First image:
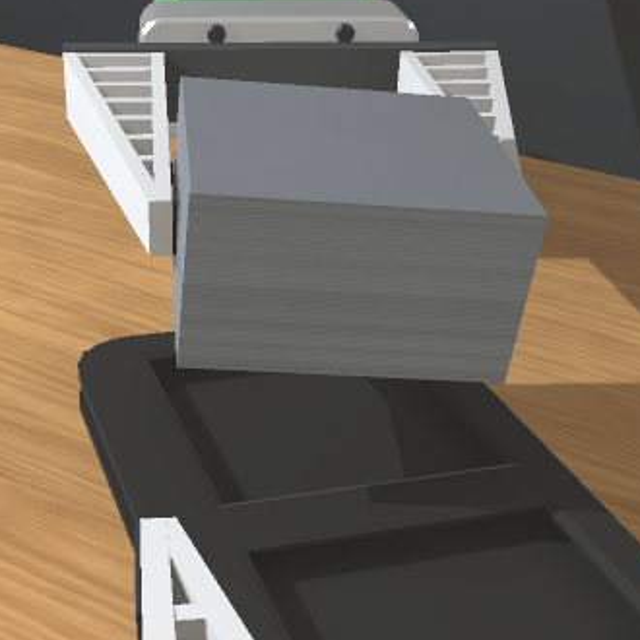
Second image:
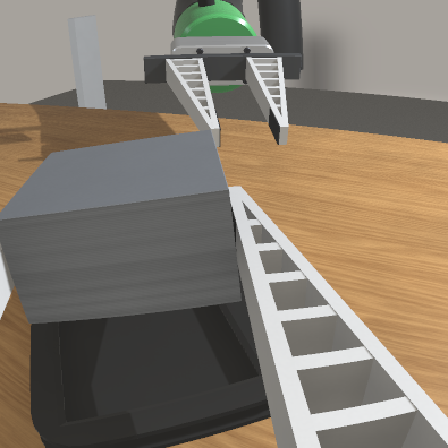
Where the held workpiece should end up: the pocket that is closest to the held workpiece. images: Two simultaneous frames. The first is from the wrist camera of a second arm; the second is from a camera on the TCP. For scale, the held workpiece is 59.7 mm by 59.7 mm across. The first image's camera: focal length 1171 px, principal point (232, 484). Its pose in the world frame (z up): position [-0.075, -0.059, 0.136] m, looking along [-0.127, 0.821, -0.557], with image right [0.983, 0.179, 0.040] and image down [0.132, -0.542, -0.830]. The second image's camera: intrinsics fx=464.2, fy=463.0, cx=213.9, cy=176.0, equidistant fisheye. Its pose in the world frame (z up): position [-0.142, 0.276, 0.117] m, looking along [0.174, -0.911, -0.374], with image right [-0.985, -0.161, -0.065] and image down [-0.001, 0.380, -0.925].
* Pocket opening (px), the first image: (316, 404)
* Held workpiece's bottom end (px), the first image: (322, 299)
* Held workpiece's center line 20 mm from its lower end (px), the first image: (336, 204)
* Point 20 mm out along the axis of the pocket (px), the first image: (324, 321)
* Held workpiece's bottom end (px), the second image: (138, 261)
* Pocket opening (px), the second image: (144, 337)
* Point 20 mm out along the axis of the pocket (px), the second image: (135, 291)
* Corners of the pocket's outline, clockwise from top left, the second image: (56, 304), (202, 274), (260, 373), (64, 420)
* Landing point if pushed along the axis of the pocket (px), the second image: (150, 326)
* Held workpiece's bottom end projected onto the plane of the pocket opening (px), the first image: (311, 418)
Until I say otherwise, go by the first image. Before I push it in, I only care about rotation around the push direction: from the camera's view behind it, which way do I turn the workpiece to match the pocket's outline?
Counterclockwise
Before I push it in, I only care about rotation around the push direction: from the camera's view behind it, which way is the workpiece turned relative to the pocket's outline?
Clockwise
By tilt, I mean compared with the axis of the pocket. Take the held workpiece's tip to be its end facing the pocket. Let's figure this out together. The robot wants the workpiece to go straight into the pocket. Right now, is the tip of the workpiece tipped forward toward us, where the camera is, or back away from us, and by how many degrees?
Back away from us, 2 degrees.
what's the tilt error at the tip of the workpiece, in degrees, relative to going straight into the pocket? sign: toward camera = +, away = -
-2°
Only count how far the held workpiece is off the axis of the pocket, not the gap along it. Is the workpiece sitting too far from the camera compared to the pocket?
No
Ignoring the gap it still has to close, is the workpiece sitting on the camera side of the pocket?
Yes
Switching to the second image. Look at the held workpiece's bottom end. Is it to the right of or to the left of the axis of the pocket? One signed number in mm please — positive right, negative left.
2.8
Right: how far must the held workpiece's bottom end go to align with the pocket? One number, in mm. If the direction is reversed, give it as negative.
-2.8
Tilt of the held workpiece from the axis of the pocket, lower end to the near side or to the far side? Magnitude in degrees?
3 deg to the near side
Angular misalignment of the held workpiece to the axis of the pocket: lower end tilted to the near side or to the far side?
Near side
